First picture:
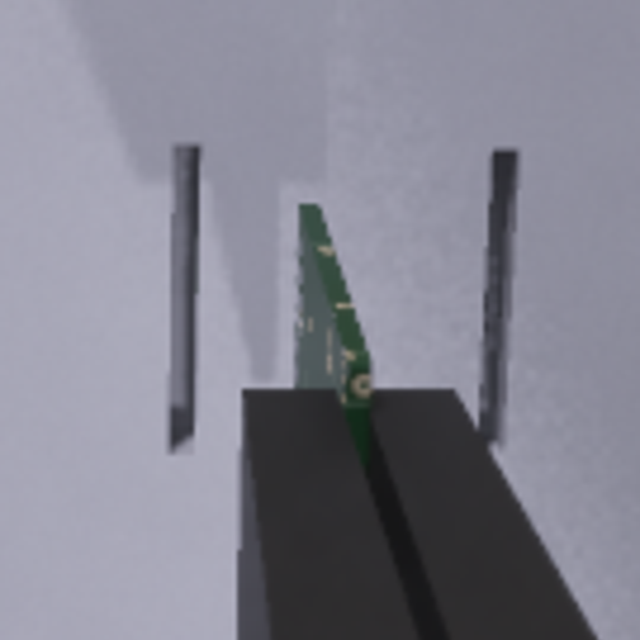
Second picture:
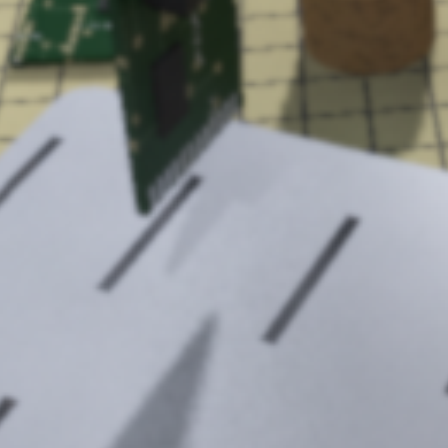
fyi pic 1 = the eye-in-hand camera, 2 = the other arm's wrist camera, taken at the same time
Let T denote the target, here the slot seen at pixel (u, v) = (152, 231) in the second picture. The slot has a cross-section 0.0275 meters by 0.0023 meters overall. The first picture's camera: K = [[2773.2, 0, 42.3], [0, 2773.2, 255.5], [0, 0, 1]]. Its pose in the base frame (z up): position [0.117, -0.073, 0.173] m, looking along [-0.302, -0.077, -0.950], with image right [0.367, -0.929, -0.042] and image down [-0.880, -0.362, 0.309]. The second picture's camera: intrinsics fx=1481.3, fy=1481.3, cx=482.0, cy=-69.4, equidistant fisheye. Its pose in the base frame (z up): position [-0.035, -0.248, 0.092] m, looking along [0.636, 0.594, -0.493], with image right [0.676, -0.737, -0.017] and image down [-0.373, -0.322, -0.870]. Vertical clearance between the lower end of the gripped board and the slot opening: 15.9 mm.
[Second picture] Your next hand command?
Swing the gripped board's tail end 2 deg to the left, pivoting on its leading end. Move the gripped board 0.75 cm to the left and 0.54 cm away from the viewer. Then push it straight in.
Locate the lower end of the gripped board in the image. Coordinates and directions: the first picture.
(303, 368)
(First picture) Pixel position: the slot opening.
(184, 303)
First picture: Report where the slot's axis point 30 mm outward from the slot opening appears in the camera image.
(186, 436)
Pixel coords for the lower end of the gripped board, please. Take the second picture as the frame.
(193, 158)
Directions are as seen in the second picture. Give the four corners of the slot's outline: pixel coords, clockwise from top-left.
(192, 174), (205, 177), (108, 292), (95, 288)
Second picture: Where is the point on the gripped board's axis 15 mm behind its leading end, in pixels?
(183, 68)
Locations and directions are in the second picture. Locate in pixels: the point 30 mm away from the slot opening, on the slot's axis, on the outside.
(120, 60)
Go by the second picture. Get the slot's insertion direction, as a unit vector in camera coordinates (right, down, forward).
[0.02, 0.87, 0.49]
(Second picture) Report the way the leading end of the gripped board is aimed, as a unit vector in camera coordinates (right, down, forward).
[-0.02, 0.87, 0.50]
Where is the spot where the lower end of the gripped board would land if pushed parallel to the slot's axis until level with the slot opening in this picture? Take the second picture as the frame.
(207, 246)
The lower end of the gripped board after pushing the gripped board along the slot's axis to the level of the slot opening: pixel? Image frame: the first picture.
(294, 302)
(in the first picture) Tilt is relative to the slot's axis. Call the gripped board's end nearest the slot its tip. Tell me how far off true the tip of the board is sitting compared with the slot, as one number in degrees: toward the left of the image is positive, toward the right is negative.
2°
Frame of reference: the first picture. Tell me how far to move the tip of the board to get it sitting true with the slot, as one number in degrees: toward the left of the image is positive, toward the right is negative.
-2°
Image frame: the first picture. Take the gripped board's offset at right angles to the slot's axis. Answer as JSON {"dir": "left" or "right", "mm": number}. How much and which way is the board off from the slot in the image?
{"dir": "right", "mm": 9.2}
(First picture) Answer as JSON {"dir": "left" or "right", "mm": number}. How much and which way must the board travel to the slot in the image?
{"dir": "left", "mm": 9.2}
